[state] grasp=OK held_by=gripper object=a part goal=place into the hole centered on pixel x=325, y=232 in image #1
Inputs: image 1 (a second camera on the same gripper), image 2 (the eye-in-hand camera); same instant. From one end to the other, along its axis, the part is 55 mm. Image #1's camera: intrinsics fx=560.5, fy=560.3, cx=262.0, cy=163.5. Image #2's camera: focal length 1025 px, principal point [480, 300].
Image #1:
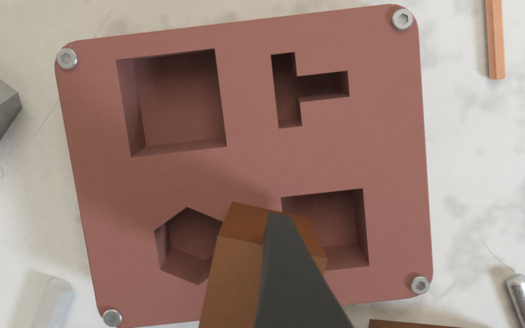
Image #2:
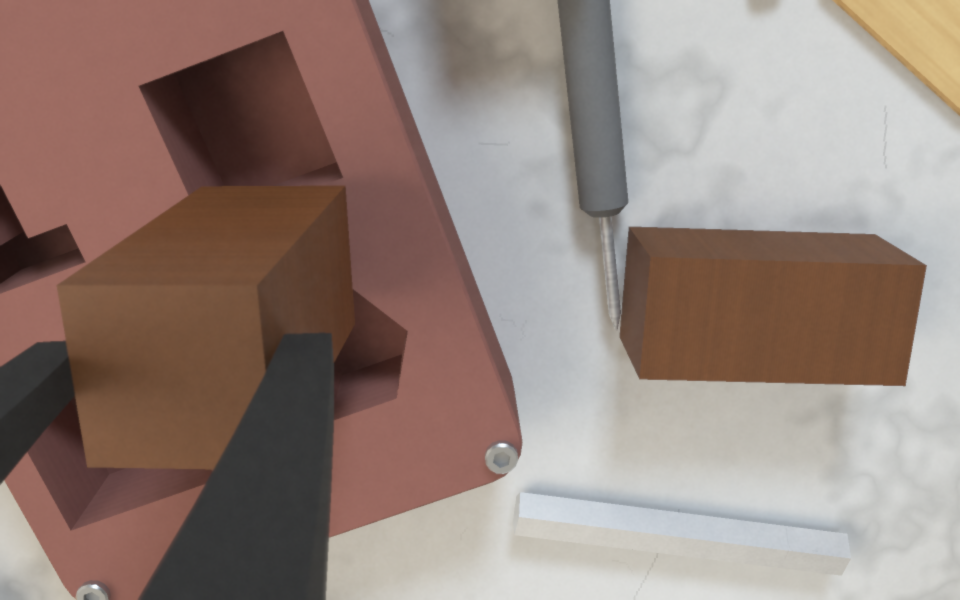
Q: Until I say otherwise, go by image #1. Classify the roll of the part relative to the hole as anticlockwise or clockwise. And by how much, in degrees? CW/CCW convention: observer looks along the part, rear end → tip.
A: Clockwise, 19°

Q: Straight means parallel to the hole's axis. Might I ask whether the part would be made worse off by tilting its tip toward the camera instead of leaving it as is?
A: No
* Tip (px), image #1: [262, 247]
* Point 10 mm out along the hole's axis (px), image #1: [328, 241]
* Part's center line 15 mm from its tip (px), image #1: [262, 258]
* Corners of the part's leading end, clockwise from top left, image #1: [232, 201], [309, 217], [292, 293], [216, 277]
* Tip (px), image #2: [279, 256]
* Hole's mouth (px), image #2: [242, 132]
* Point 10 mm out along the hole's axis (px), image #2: [231, 140]
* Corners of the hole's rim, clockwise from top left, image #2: [138, 85], [283, 30], [343, 177], [203, 229]
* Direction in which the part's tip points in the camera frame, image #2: [0.08, -0.33, 0.94]
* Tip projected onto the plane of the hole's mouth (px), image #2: [288, 242]
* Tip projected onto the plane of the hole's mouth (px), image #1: [262, 238]
